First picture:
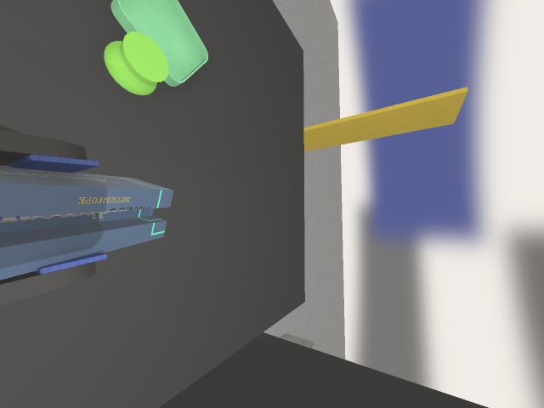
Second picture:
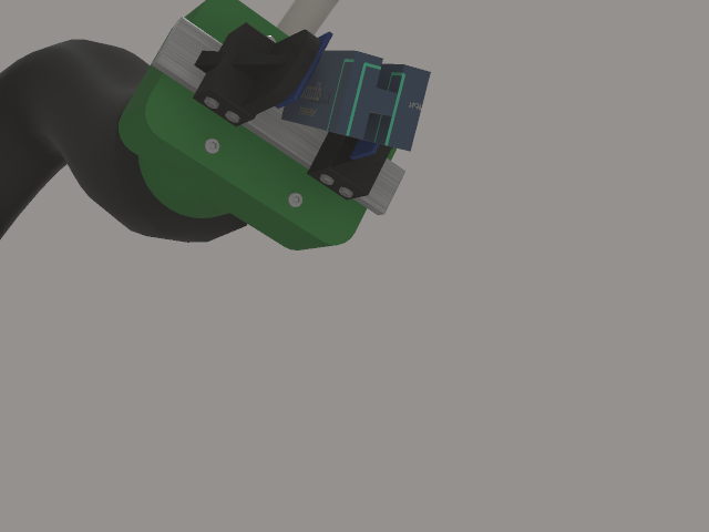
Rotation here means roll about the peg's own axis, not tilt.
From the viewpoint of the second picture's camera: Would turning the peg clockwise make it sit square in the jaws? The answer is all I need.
Yes
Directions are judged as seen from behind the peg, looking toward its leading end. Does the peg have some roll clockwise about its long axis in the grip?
Yes
